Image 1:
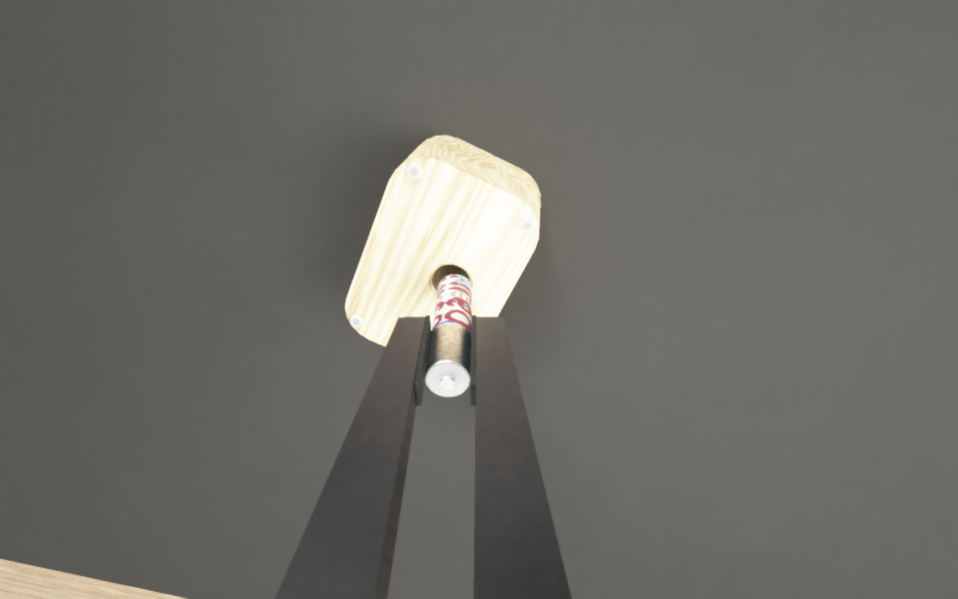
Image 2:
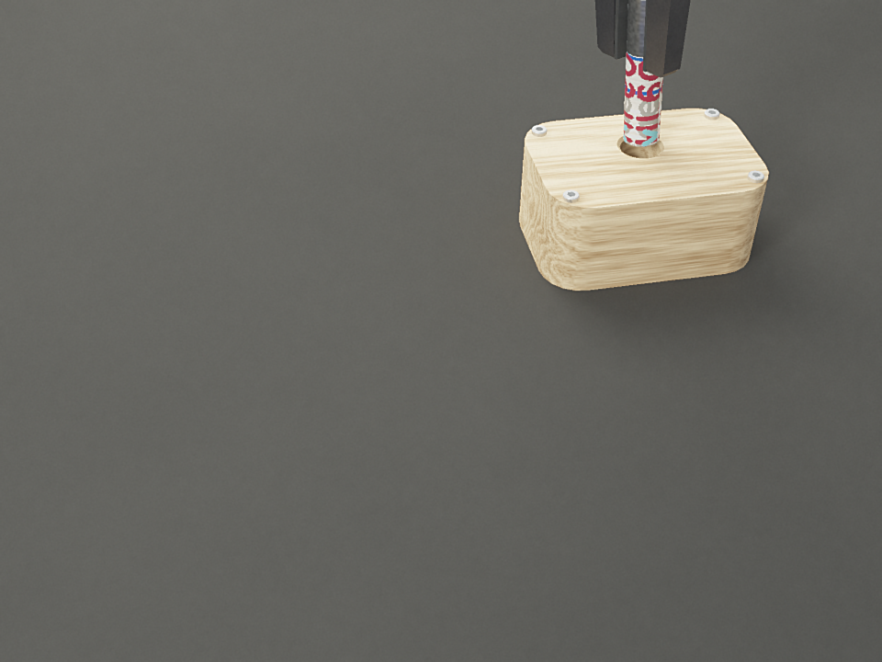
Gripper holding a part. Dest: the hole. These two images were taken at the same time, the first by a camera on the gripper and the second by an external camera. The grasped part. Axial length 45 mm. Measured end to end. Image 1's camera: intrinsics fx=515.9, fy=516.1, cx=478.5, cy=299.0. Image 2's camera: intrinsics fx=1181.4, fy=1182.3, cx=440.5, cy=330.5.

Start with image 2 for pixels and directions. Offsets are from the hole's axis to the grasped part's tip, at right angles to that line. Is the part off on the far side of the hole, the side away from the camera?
Yes
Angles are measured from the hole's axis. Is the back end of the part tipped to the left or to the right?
left
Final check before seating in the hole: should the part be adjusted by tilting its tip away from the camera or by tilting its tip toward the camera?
It should be adjusted by tilting its tip 5° away from the camera.
